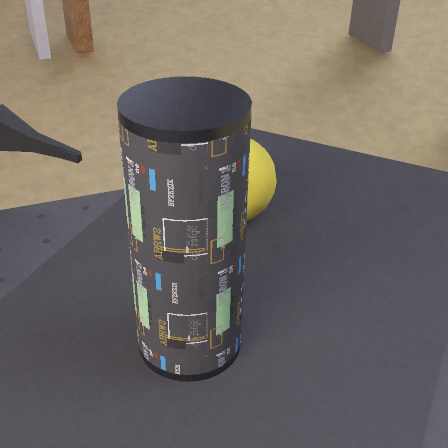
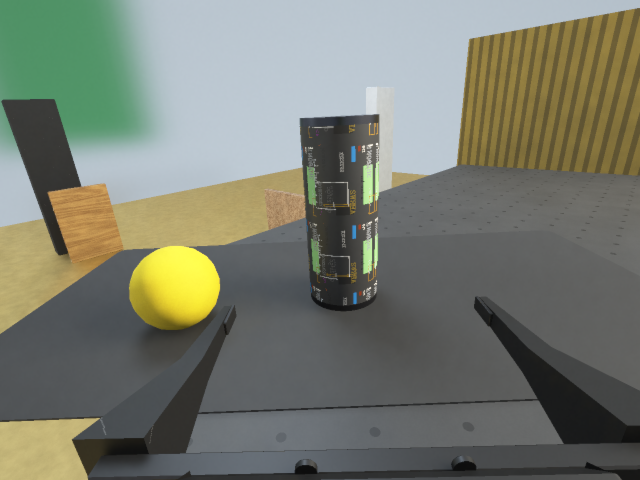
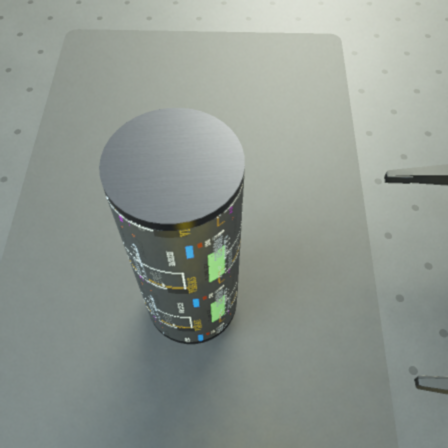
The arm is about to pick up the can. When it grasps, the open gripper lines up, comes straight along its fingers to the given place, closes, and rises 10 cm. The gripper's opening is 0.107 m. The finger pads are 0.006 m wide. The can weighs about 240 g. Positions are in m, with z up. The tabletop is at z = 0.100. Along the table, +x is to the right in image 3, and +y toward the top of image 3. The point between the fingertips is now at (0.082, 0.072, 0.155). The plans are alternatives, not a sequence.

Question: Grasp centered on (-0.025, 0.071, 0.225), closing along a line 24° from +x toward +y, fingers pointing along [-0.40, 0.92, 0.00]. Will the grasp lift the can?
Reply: Yes.

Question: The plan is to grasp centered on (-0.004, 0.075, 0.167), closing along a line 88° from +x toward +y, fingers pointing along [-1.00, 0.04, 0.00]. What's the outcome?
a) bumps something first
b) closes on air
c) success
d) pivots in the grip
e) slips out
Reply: e

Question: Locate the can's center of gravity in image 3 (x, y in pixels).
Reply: (184, 247)
